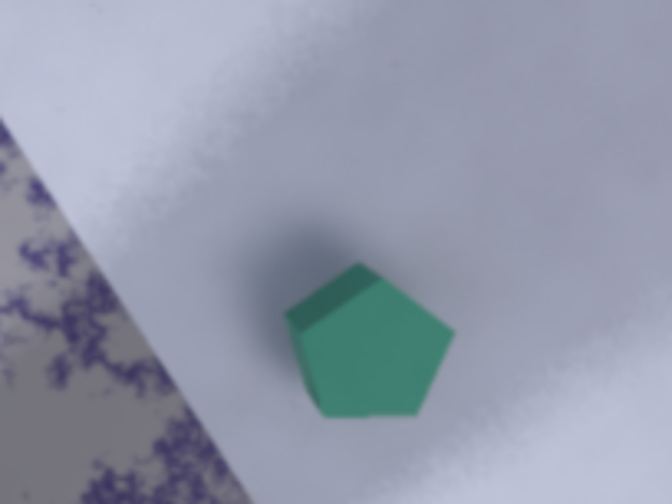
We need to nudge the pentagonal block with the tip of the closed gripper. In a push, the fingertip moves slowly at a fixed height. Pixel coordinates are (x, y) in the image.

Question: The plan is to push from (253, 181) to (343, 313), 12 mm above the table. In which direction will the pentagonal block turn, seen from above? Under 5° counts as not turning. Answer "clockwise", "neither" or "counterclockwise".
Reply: neither
